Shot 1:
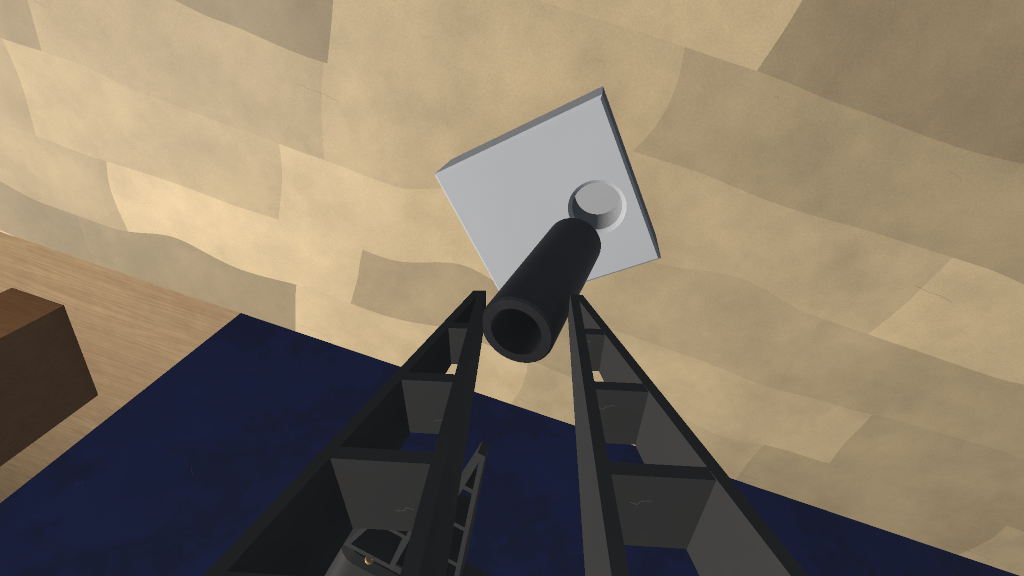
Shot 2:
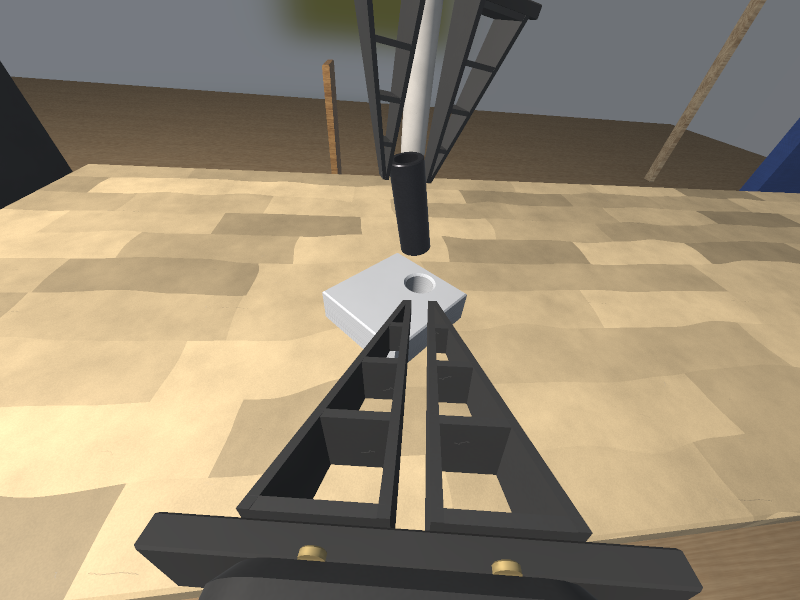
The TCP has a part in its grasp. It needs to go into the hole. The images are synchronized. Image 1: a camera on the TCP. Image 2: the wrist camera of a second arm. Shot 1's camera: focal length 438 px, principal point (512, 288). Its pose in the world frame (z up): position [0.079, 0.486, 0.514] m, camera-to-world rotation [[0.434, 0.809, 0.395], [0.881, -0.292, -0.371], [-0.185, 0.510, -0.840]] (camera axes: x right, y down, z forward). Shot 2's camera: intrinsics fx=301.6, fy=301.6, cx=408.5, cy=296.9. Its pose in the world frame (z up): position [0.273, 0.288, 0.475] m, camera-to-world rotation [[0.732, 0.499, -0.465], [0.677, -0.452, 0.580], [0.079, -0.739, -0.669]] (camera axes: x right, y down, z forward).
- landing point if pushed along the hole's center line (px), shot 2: (411, 285)
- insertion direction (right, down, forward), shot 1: [0.18, -0.51, 0.84]
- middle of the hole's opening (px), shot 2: (419, 282)
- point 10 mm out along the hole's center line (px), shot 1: (596, 215)
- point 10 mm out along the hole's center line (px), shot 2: (420, 273)
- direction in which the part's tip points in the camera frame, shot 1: [0.36, -0.46, 0.81]
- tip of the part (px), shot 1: (573, 244)
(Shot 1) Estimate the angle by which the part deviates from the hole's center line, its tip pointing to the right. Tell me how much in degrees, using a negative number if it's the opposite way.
+11
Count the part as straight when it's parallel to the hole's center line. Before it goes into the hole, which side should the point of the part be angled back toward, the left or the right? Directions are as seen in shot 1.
It should be angled back toward the left.
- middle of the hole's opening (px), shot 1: (596, 208)
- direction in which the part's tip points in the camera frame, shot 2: [0.10, 0.71, 0.70]
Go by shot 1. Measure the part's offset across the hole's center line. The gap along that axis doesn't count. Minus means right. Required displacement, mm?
-8.6 mm
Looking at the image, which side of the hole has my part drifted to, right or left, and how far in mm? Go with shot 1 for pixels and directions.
Left, 8.6 mm
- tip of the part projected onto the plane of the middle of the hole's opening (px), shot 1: (578, 210)
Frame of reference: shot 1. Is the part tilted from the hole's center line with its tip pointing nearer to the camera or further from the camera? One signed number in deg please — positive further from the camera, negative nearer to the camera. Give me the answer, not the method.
+1
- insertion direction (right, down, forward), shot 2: [-0.08, 0.74, 0.67]
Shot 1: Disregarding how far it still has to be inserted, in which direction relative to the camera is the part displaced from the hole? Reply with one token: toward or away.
away
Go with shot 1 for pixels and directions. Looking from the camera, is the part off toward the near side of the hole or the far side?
Far side
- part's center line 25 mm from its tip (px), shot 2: (412, 218)
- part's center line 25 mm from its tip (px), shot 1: (556, 270)
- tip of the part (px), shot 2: (415, 246)
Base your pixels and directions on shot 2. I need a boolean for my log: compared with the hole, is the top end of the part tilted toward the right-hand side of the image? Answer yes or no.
no
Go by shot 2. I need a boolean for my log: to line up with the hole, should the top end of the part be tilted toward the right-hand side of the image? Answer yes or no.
yes
